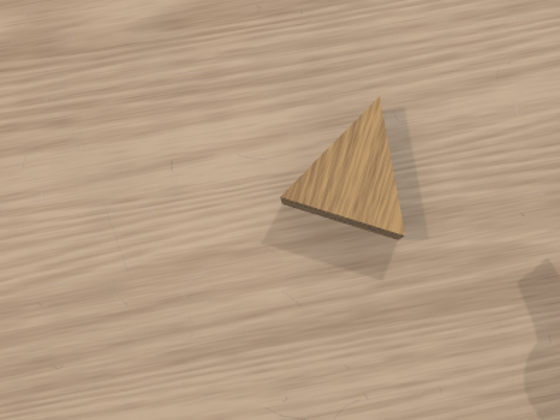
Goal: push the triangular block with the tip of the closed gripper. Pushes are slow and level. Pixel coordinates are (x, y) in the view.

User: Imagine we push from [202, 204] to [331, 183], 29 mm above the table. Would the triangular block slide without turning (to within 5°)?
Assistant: No
